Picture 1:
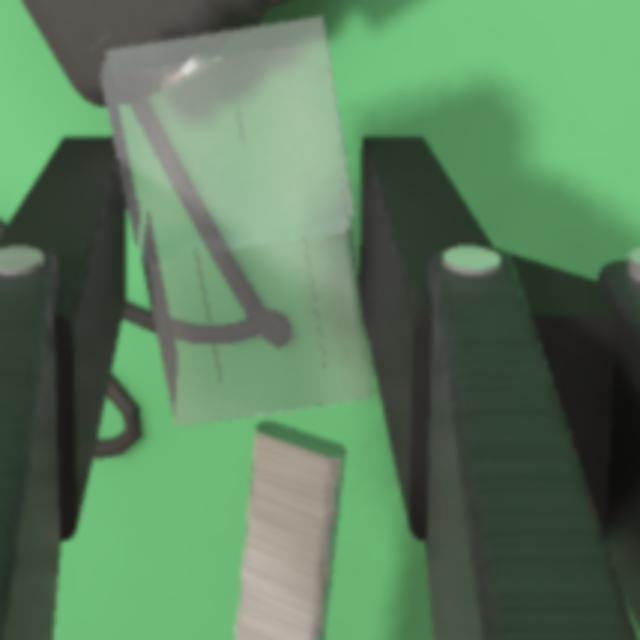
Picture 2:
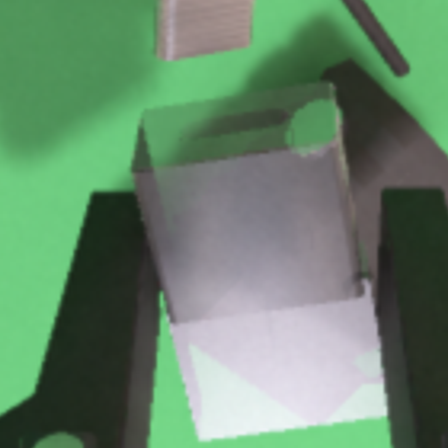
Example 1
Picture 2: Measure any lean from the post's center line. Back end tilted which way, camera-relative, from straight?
Toward the camera.
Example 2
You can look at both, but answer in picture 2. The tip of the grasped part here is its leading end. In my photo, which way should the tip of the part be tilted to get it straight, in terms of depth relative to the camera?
Toward the camera
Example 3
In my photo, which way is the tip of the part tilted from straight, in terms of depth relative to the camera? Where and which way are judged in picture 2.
Away from the camera
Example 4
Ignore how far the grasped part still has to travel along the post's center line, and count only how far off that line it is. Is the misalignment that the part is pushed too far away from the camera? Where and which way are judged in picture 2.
No
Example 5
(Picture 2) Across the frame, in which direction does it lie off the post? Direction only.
right
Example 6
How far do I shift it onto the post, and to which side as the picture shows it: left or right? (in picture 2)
4.1 mm to the left
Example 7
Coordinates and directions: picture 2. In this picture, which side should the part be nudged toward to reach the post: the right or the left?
It should be nudged toward the left.
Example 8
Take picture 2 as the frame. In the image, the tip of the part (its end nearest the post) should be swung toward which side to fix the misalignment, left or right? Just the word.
right
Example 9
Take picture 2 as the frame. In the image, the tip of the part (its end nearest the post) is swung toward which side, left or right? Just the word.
left
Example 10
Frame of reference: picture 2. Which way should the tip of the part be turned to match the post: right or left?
Right
